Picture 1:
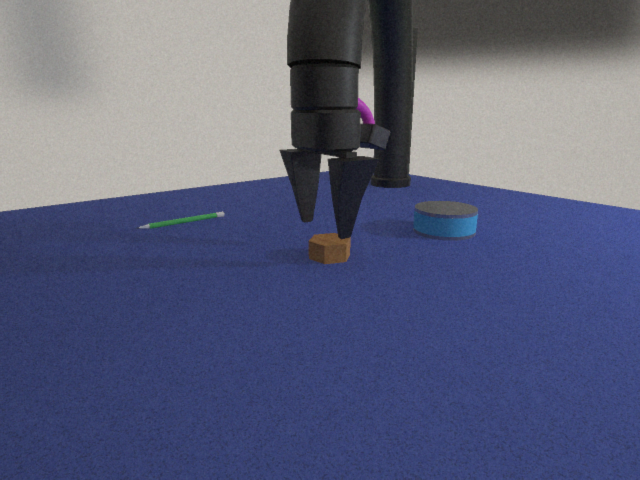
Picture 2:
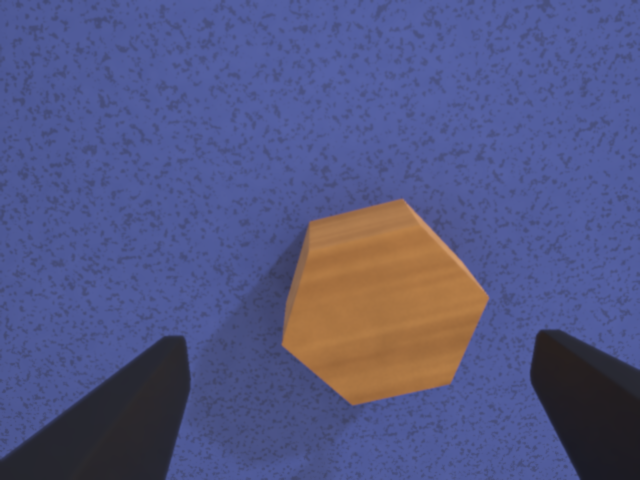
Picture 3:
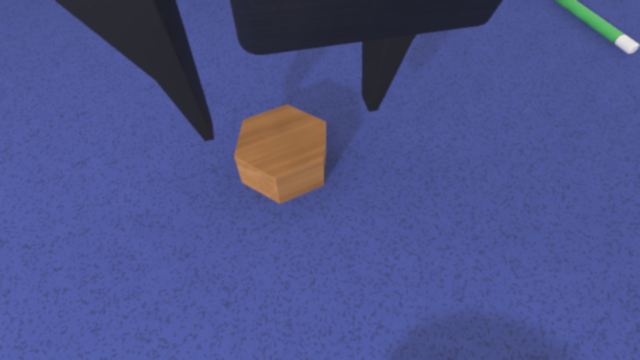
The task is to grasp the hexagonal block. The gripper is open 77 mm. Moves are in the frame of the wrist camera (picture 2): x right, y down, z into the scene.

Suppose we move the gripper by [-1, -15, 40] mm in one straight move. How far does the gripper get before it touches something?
About 33 mm
